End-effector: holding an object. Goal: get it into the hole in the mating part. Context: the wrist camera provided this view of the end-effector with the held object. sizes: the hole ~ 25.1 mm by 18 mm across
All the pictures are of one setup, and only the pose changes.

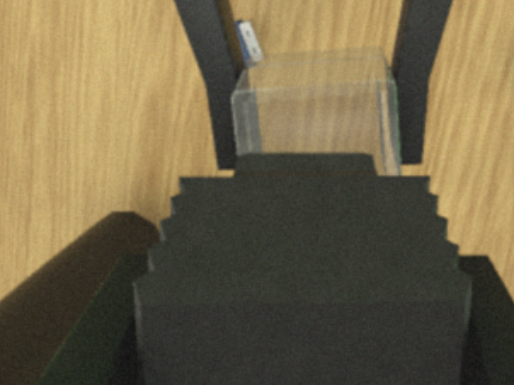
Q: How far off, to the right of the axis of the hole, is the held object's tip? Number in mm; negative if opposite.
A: -1.8

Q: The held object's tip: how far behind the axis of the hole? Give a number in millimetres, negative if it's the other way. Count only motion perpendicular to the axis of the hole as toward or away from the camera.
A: +2.8

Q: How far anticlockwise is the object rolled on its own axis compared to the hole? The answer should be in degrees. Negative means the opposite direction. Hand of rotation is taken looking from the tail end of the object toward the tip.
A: -5

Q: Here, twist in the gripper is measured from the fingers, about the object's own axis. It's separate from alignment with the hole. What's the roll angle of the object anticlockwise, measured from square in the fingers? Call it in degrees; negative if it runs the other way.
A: -1

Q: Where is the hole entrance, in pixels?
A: [318, 144]

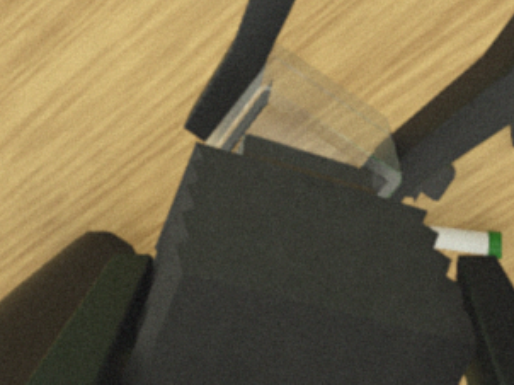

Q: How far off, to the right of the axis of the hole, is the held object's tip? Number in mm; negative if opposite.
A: -1.1

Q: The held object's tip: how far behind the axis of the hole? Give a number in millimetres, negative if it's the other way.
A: -1.9

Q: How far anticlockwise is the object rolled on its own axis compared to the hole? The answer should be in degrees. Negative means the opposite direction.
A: +14

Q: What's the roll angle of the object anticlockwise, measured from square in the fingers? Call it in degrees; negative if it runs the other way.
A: -22

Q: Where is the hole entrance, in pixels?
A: [296, 181]

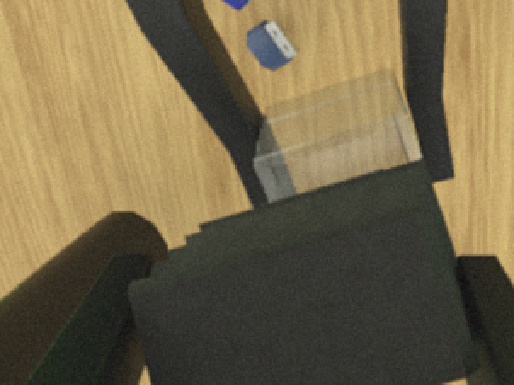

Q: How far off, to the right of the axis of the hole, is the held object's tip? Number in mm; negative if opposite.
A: -2.3

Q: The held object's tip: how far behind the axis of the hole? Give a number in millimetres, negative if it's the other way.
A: -0.9

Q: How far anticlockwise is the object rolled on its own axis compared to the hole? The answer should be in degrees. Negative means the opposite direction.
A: 0

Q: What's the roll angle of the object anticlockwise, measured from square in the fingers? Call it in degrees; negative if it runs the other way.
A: +18

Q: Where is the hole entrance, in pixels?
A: [348, 189]

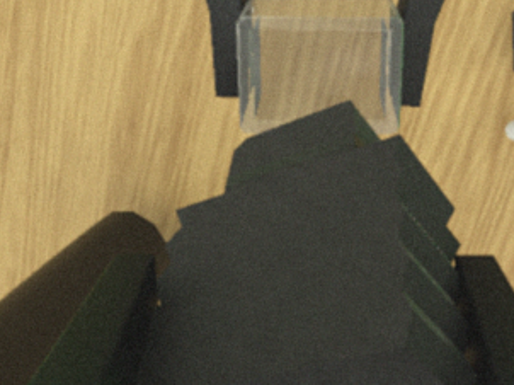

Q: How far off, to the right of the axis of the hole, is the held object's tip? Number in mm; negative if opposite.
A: -0.2

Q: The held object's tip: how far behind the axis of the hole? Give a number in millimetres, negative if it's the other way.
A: +5.1

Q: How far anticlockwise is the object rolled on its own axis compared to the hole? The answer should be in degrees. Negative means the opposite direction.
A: +30

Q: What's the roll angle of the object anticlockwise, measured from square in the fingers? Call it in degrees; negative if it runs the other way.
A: +31

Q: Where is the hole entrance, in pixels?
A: [320, 77]

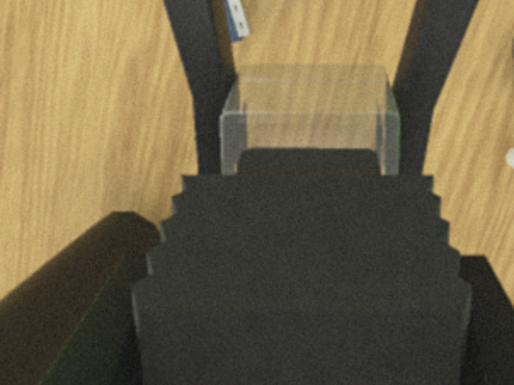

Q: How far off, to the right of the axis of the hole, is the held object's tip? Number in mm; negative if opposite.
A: 0.0

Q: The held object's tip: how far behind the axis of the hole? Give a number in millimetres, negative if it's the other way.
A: 0.0

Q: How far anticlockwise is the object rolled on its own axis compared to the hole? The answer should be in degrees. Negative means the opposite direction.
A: 0

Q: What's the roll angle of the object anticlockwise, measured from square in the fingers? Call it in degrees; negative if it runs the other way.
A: 0

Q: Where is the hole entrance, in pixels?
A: [310, 174]

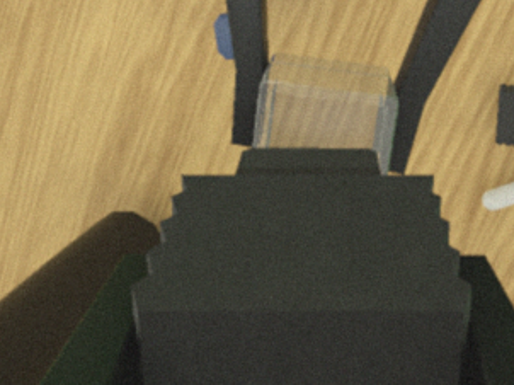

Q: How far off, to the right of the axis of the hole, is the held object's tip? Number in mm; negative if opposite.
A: -2.0

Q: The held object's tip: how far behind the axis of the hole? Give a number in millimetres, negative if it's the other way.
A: -5.2

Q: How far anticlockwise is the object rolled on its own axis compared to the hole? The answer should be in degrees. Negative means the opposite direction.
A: +7

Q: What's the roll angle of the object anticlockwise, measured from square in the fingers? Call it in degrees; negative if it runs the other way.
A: 0

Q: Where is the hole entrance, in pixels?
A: [323, 139]
